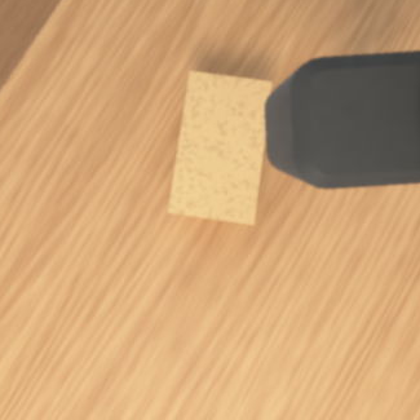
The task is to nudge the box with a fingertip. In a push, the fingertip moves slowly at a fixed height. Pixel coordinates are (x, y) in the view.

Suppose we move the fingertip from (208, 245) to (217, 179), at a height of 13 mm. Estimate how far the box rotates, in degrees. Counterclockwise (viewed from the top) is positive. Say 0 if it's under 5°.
0

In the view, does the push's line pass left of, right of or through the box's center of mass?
Through it

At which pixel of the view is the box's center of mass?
(221, 149)
